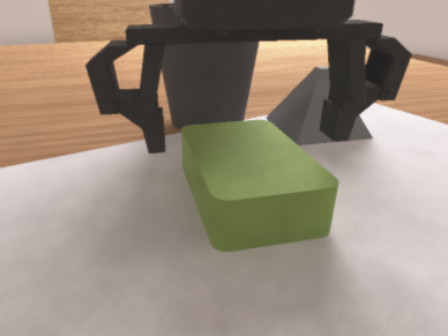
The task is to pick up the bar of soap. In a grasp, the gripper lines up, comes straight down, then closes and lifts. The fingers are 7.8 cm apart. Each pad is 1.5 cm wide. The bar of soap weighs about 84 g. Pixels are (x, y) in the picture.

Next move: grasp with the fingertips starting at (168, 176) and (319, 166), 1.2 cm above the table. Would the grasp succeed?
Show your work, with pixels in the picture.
Way in: clear.
The fingers overlap it by 1.2 cm from their tips.
Width at the pads: 5.3 cm
Once gripped, the pads press on it head-on.
Weight: about 84 g
Center of mass: (246, 172), 0.2 cm horizontally from the middle of where it's gripped
The pads can hold that.
Answer: Yes
